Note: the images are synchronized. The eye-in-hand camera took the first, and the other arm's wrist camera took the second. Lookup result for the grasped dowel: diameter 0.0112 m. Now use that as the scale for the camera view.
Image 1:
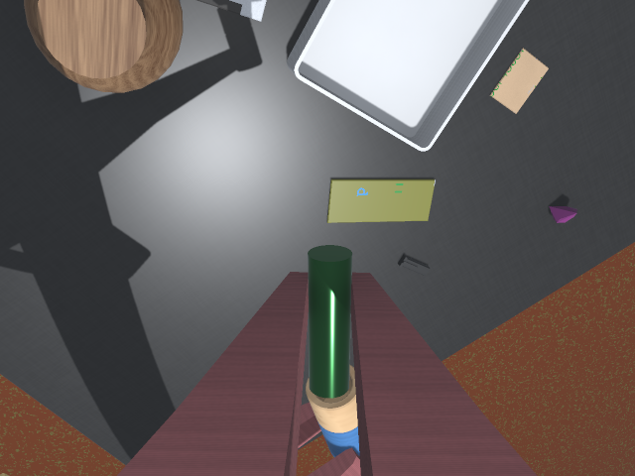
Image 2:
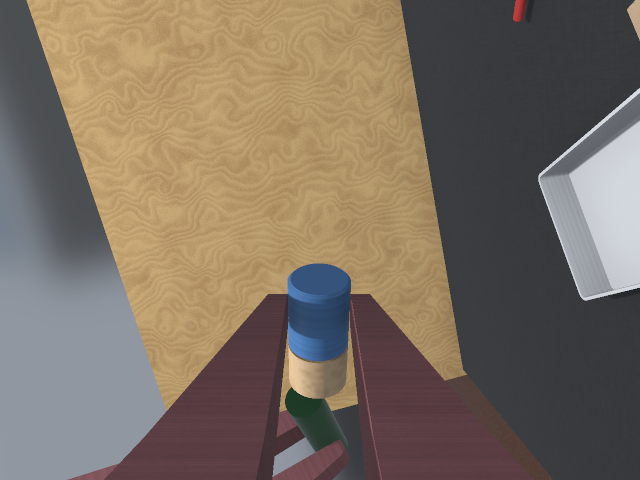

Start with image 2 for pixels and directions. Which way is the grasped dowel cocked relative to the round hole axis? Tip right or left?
Left

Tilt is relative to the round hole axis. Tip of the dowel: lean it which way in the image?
Right

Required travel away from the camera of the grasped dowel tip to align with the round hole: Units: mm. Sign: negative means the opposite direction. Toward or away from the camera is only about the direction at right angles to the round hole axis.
2

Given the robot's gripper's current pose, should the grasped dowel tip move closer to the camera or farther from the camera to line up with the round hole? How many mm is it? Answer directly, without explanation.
Farther, 2 mm

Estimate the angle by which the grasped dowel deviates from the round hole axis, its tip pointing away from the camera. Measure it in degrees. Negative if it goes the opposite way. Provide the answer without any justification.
-20
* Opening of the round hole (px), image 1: (332, 384)
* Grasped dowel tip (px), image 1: (329, 385)
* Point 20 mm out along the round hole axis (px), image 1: (318, 342)
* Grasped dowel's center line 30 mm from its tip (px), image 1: (329, 287)
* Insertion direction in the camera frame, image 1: [0.21, 0.72, 0.66]
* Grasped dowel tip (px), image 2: (303, 398)
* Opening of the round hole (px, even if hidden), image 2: (317, 378)
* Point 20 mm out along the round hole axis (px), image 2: (316, 427)
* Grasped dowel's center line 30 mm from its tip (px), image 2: (326, 436)
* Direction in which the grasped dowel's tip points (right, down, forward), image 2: [-0.23, -0.63, -0.74]
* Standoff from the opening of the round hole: 6 mm
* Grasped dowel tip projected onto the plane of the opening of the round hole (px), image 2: (303, 383)
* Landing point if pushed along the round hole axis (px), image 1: (333, 397)
